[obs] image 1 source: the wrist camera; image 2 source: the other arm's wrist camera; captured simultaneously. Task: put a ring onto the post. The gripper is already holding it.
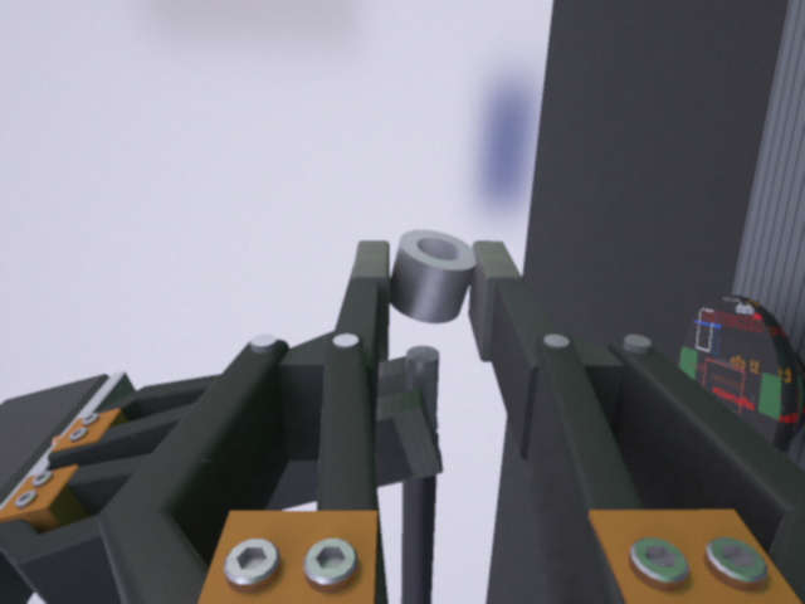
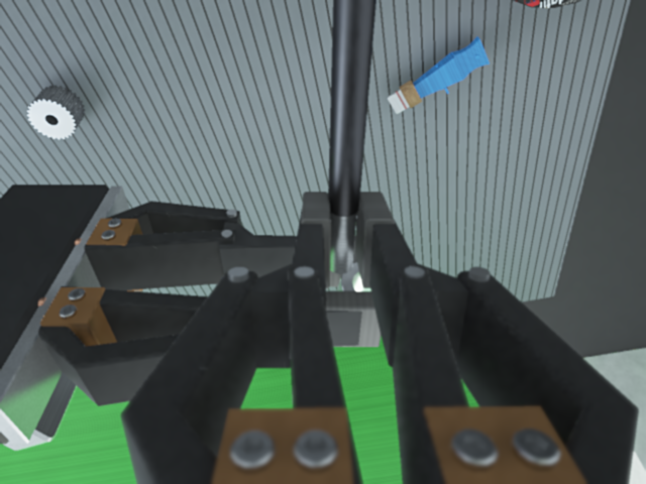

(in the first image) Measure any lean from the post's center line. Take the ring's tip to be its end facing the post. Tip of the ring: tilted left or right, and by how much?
Left by 13°
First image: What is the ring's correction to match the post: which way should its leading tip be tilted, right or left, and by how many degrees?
Right, 13 degrees
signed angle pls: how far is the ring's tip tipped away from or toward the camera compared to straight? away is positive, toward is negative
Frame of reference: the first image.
+7°
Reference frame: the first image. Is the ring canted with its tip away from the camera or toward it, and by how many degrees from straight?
Tip away from the camera, 7°
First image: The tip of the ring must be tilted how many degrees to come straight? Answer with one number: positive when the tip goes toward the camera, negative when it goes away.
+7°
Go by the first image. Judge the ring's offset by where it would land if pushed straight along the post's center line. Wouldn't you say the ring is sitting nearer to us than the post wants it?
No
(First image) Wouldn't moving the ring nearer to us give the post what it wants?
Yes
